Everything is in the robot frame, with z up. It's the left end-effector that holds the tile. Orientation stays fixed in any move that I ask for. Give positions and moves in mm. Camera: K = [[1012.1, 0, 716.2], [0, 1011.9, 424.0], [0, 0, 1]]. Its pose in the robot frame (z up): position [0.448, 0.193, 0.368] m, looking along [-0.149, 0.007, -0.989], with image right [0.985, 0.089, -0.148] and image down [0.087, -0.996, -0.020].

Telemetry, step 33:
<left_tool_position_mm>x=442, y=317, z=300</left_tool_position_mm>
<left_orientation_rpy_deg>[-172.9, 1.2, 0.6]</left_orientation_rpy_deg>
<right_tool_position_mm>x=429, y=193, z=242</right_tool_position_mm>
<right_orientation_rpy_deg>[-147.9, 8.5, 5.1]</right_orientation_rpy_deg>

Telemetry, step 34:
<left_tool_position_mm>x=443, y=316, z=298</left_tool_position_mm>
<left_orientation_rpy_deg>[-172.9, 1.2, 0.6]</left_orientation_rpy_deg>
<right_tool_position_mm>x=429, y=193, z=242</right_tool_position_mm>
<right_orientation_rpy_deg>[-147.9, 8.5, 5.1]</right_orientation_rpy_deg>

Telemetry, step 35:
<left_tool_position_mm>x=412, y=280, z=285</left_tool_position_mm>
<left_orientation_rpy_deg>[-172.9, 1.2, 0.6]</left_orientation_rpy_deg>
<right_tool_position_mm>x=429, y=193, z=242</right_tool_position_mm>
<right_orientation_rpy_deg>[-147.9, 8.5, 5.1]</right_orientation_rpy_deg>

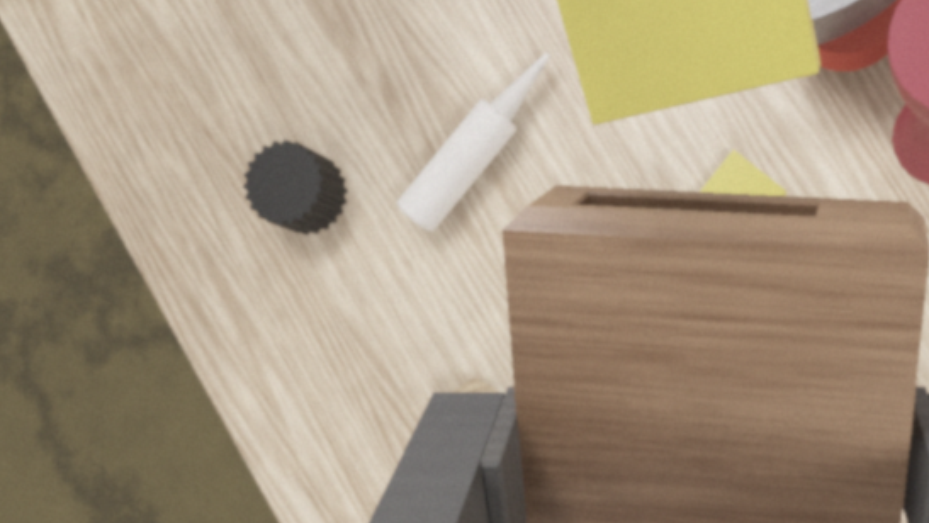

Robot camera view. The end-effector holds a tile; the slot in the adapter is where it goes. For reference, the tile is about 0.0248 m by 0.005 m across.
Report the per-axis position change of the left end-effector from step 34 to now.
x=-31, y=-36, z=-13

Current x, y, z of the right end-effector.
x=429, y=193, z=242
